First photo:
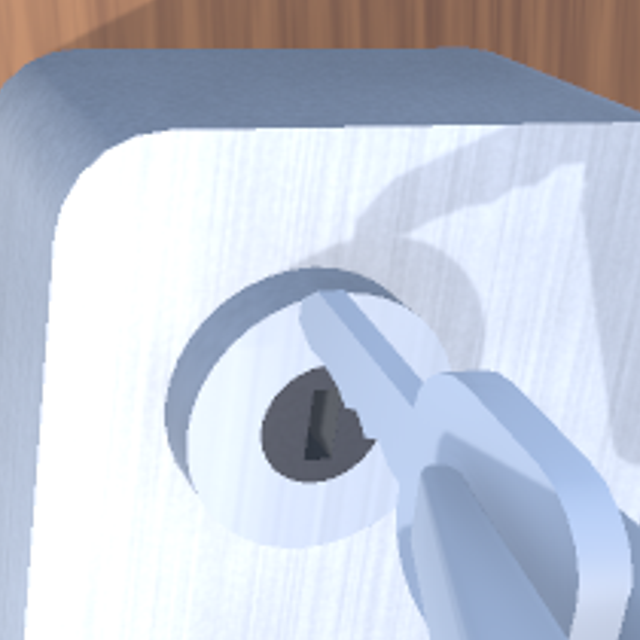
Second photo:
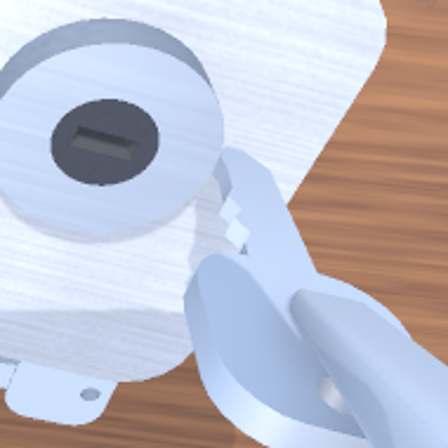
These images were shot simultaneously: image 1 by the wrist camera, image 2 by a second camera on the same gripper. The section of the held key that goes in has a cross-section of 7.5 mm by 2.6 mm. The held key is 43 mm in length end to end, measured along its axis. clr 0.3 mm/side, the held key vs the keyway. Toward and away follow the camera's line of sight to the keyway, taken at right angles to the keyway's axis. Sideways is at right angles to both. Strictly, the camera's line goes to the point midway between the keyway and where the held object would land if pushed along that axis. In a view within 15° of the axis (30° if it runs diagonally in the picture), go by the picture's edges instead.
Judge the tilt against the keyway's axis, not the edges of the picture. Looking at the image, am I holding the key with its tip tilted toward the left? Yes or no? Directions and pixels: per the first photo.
No
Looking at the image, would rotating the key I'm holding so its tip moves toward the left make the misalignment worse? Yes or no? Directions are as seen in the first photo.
No
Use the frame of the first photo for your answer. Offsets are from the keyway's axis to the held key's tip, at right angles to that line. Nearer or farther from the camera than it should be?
nearer
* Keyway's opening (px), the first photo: [322, 424]
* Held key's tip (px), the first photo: [312, 309]
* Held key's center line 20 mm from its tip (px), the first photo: [413, 437]
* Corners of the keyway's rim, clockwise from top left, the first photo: [313, 390], [342, 388], [331, 458], [303, 460]
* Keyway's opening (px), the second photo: [104, 143]
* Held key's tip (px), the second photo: [229, 156]
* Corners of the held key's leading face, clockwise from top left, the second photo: [225, 146], [242, 150], [234, 167], [217, 163]
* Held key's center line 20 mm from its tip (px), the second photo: [273, 264]
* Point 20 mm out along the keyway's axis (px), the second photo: [130, 258]
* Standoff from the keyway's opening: 2 mm
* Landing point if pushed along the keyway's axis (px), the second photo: [225, 145]
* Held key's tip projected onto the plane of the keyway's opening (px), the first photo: [301, 298]
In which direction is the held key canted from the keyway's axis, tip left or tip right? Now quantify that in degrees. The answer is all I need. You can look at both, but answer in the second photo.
Right, 1 deg
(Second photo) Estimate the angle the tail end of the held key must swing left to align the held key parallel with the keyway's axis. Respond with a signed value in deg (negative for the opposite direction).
-1
